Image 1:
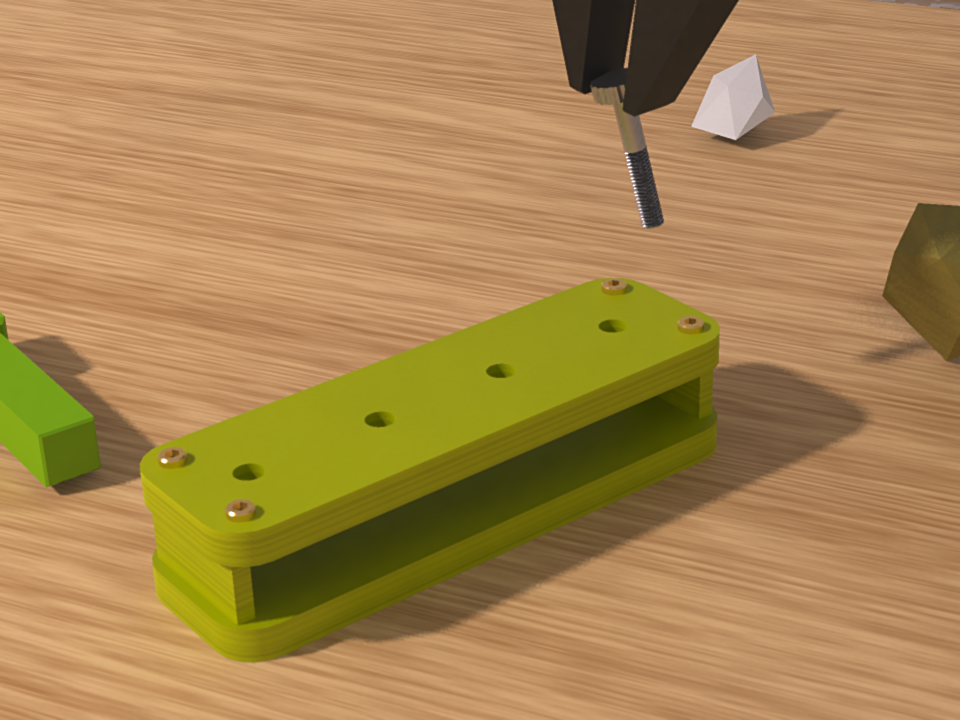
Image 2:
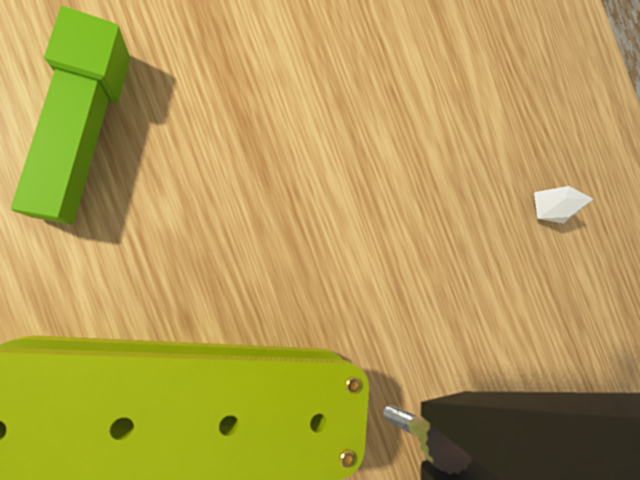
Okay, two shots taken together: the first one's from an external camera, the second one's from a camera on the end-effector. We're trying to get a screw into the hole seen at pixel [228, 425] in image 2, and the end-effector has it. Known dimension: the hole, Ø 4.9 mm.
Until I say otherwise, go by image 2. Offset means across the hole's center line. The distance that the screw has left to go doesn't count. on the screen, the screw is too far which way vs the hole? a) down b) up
b

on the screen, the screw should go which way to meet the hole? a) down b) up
a

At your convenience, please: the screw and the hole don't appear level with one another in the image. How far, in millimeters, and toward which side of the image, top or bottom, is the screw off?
Toward the top, 2 mm

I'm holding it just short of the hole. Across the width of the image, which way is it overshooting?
To the right.

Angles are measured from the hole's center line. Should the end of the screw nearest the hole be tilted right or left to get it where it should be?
left

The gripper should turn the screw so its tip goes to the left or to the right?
So the tip goes to the left.

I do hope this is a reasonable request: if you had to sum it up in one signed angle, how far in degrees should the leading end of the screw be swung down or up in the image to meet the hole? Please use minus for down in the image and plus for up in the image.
+11°

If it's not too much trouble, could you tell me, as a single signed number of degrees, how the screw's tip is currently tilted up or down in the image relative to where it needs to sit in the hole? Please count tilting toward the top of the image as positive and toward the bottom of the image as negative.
-11°

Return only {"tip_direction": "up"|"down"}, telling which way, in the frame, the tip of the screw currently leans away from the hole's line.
{"tip_direction": "down"}
